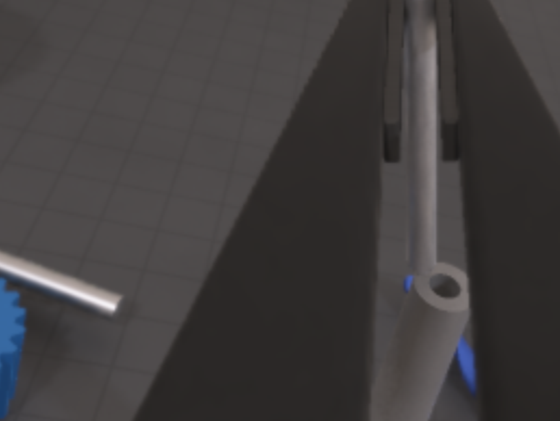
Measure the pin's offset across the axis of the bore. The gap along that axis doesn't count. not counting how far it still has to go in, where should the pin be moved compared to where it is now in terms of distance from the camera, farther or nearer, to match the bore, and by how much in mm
nearer, 1.0 mm
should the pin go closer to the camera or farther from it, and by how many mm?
closer to the camera, 1.0 mm
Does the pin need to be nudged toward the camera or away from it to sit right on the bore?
Toward it
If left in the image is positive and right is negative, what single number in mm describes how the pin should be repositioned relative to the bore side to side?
-4.3 mm
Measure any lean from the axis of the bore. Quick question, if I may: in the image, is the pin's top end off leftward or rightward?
It is off 16° leftward.
